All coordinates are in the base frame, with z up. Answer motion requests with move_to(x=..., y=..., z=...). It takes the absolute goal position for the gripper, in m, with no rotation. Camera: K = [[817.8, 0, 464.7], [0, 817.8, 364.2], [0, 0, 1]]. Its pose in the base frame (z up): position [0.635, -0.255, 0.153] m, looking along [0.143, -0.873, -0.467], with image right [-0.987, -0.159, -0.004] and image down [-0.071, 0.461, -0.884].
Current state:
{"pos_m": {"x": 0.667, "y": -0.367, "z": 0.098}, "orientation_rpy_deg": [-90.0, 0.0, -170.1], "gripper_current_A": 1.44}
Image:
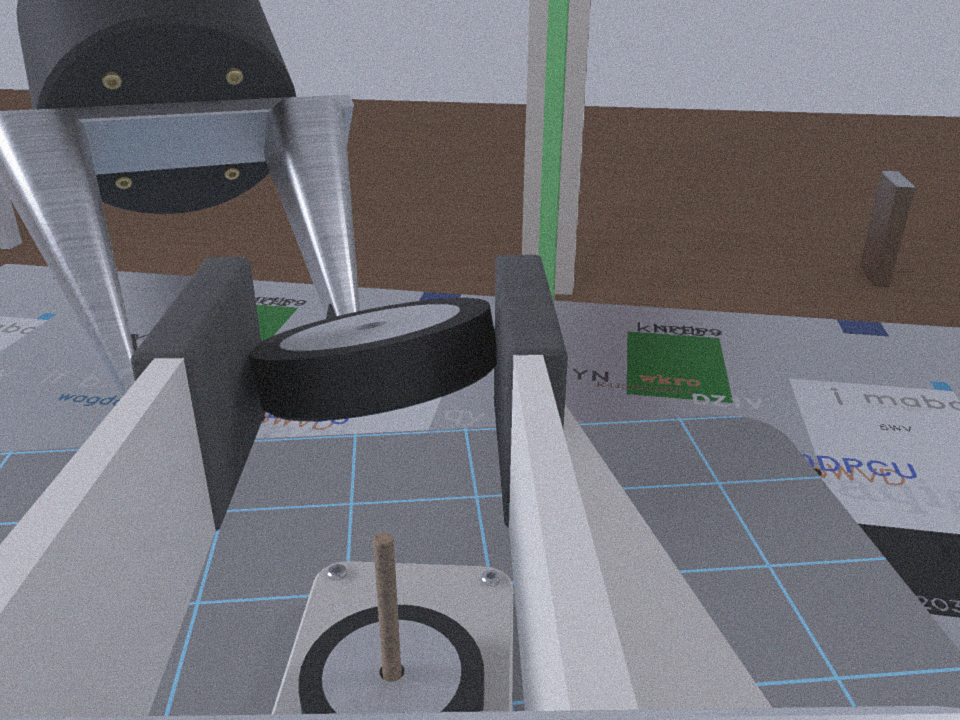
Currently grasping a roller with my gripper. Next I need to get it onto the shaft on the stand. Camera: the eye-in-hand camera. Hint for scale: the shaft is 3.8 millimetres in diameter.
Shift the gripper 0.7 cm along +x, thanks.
move_to(x=0.674, y=-0.367, z=0.098)
